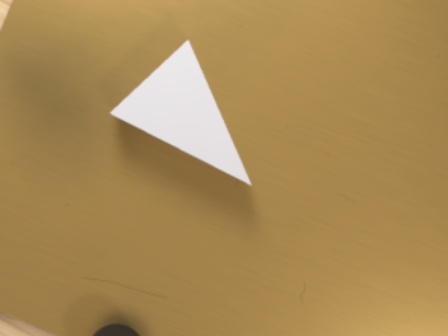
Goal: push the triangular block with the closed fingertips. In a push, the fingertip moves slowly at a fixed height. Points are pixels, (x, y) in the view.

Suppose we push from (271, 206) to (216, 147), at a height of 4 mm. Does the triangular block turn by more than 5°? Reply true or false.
false
